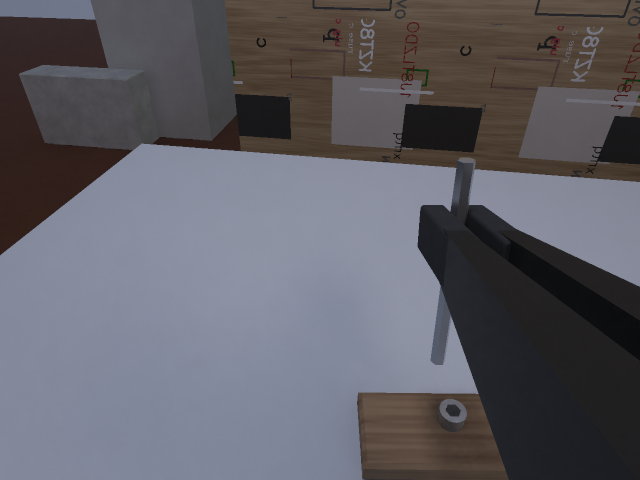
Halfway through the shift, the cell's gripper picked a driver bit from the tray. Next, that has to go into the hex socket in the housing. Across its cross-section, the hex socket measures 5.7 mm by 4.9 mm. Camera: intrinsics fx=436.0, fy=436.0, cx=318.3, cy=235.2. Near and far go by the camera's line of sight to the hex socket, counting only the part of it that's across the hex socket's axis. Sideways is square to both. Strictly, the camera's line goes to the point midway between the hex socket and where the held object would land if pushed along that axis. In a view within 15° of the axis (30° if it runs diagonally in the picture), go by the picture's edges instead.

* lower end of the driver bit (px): (437, 361)
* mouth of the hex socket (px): (453, 410)
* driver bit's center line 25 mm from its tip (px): (446, 300)
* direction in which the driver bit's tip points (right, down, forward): [0.02, 0.89, 0.46]
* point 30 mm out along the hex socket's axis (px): (469, 356)
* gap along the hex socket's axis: 23 mm
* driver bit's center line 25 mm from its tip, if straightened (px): (450, 308)
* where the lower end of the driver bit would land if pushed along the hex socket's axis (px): (427, 401)
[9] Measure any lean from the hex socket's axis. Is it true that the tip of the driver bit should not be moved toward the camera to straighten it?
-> Yes
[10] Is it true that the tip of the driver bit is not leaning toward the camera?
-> No
